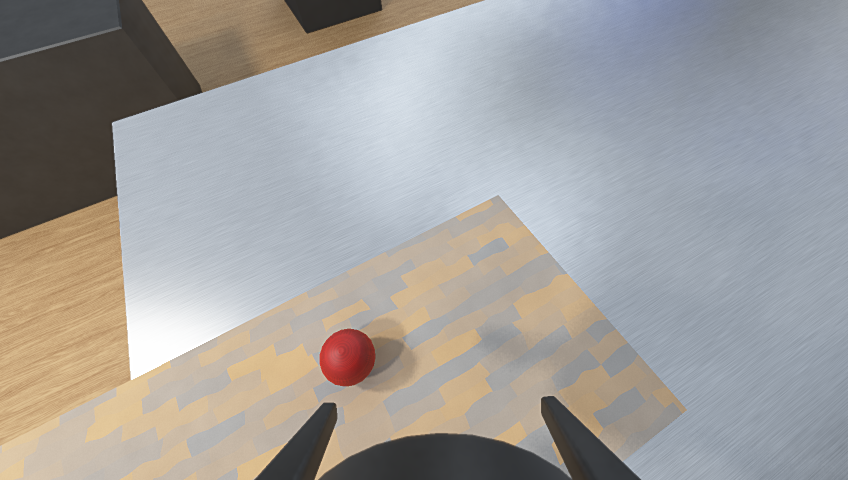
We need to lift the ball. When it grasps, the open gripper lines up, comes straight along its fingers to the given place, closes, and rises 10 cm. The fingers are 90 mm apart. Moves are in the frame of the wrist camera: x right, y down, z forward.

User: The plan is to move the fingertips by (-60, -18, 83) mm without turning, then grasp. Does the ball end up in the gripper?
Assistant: No

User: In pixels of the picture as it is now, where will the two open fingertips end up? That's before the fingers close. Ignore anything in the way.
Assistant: (281, 323) and (411, 318)

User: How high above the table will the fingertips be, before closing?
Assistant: 42 mm

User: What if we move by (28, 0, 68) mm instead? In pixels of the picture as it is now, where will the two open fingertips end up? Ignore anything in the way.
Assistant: (408, 357) and (548, 353)

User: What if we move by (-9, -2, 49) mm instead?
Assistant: (343, 366) and (496, 361)

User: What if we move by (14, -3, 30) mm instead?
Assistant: (377, 377) and (547, 372)

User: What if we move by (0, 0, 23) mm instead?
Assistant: (348, 388) and (524, 383)
